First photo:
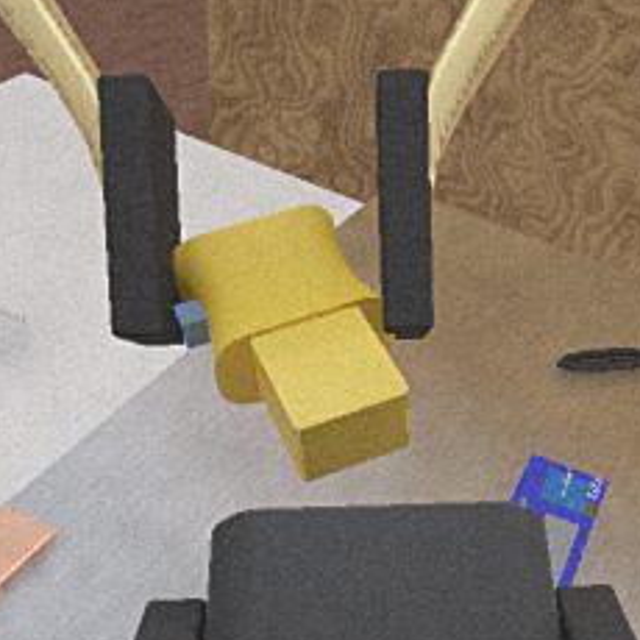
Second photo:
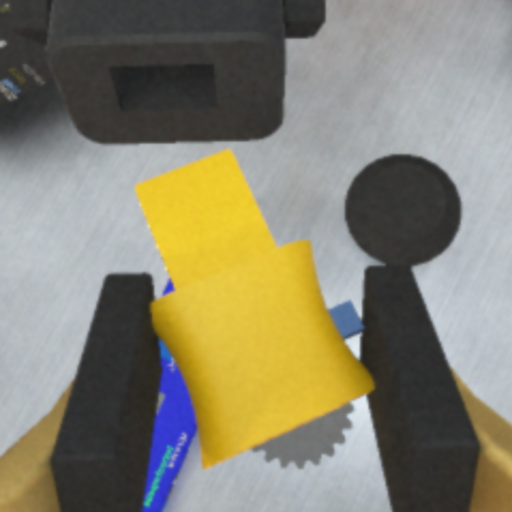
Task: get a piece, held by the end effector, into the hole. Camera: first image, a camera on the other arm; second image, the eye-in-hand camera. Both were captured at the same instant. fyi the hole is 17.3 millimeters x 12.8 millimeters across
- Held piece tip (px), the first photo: (356, 438)
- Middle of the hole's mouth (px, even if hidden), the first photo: (387, 552)
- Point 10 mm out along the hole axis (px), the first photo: (384, 483)
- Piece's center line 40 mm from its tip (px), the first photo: (258, 262)
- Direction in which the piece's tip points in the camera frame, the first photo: [0.41, 0.73, -0.55]
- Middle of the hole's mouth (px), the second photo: (165, 88)
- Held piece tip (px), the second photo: (184, 180)
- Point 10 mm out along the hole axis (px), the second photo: (163, 138)
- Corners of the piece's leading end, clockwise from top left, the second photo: (135, 184), (227, 148), (229, 176), (144, 209)
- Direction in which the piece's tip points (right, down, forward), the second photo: [-0.41, -0.86, 0.31]
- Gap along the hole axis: 18 mm
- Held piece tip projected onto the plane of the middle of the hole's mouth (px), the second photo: (186, 90)
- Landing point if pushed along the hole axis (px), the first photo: (359, 556)

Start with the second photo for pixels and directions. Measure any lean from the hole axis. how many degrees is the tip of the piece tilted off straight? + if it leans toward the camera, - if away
+4°

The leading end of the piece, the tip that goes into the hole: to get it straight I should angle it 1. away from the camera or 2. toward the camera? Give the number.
1

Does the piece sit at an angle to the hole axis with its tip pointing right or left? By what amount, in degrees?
Left, 22°

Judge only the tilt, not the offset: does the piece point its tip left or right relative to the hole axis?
Left

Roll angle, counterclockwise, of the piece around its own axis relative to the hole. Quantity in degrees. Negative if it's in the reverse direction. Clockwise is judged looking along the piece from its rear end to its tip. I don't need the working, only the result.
0

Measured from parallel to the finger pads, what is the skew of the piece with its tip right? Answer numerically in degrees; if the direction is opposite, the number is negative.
-22

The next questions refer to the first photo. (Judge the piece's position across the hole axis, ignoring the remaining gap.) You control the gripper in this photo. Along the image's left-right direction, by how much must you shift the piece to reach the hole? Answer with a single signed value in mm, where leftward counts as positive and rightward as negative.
-3 mm

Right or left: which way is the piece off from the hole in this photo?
It's off to the left.
